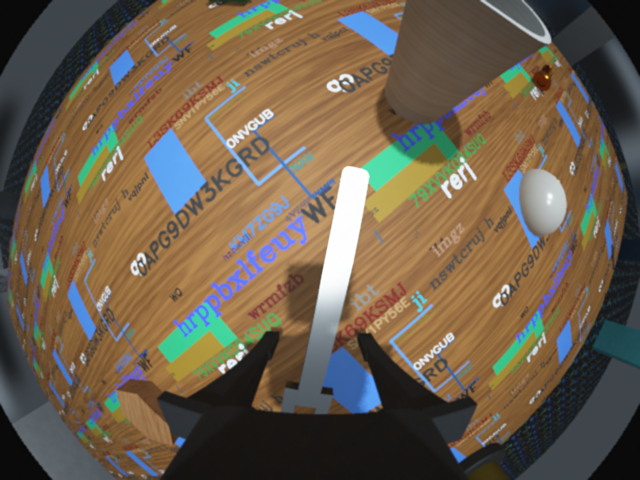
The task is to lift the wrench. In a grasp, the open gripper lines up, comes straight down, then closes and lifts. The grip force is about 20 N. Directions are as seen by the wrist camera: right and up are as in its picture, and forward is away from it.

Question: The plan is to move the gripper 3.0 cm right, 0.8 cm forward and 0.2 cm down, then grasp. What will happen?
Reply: A finger hits the wrench on the way in.

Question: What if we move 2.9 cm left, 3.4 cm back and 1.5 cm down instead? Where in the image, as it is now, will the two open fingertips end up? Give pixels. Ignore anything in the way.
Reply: (213, 382) and (303, 393)

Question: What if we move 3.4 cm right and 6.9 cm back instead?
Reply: (355, 421) and (476, 396)

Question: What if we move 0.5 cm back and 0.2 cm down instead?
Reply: (278, 341) and (358, 342)

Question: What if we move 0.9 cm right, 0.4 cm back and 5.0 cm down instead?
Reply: (298, 403) and (367, 402)
